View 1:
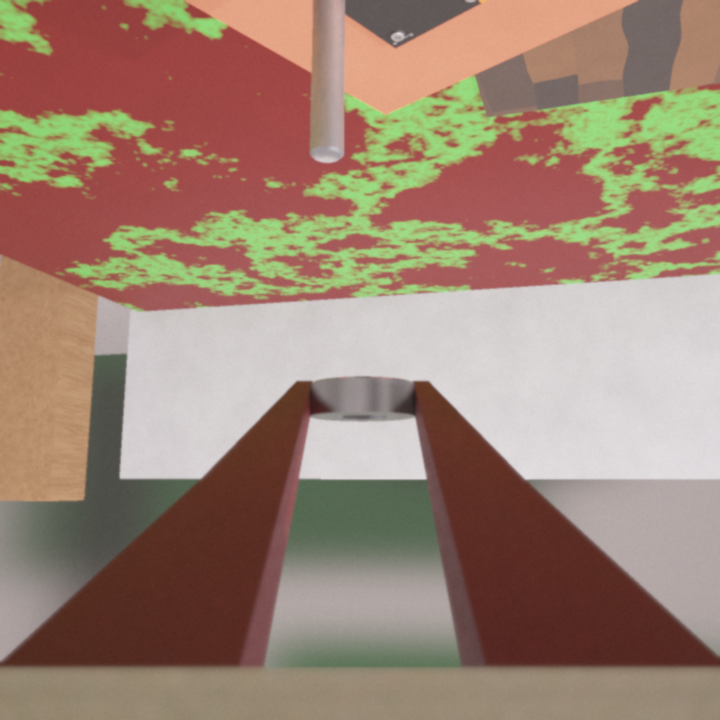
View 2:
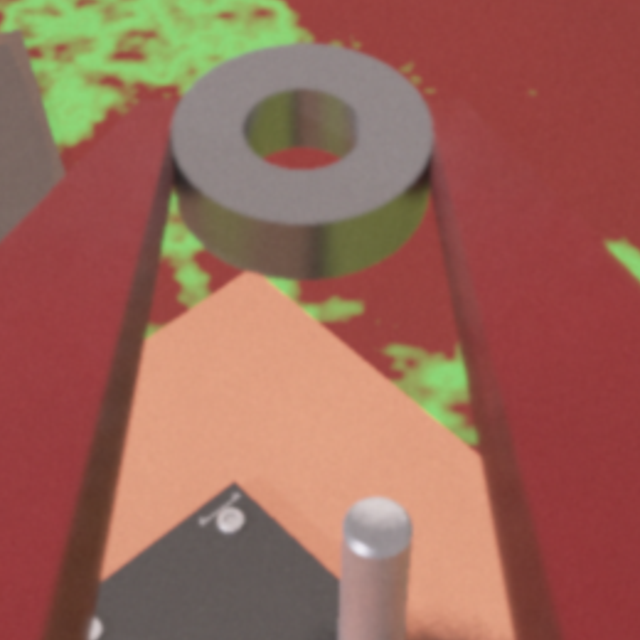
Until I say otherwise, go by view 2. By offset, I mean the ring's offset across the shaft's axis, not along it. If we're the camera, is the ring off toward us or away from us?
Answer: toward us

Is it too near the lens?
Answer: Yes

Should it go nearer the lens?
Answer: No

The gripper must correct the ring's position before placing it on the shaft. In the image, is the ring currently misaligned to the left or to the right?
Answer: To the left

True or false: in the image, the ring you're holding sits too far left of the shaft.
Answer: True
